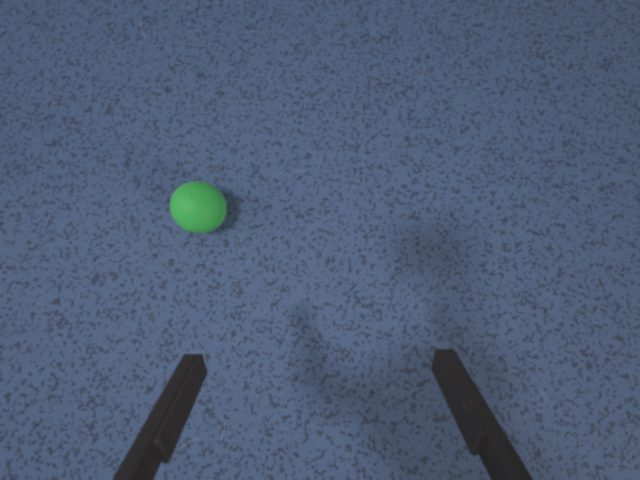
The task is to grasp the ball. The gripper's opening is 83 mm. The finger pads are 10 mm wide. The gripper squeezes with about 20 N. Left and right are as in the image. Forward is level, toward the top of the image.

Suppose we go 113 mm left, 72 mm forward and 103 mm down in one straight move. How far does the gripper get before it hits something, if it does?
About 150 mm
